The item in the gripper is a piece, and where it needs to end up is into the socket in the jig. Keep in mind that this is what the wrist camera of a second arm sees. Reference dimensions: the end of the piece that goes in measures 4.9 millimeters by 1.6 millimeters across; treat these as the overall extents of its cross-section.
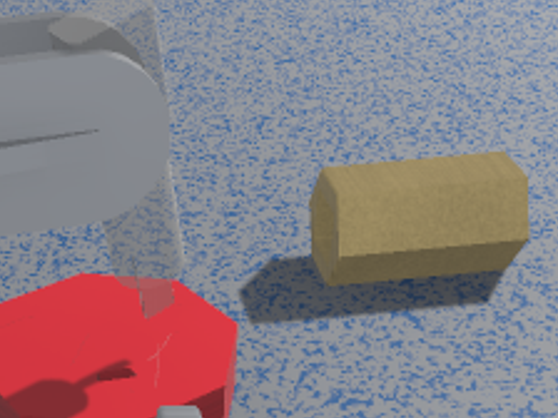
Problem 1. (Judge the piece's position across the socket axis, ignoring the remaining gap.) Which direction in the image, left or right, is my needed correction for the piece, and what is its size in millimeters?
Left, 6.0 mm

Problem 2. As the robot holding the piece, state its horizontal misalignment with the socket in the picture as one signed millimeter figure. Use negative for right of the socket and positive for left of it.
-6.0 mm

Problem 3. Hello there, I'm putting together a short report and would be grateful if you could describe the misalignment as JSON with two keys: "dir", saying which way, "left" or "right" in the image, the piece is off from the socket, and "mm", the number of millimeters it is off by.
{"dir": "right", "mm": 6.0}

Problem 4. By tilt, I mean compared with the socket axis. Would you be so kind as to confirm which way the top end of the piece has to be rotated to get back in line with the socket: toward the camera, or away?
Away

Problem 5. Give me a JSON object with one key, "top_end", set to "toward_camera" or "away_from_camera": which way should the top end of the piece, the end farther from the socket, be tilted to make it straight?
{"top_end": "away_from_camera"}

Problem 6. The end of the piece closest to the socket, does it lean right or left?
It leans right.

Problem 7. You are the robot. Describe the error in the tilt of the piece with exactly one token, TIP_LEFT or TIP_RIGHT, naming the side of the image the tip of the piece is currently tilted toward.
TIP_RIGHT

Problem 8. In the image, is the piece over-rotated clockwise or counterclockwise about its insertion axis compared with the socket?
counterclockwise

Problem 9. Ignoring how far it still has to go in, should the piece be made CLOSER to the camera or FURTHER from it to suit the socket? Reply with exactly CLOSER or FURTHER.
CLOSER
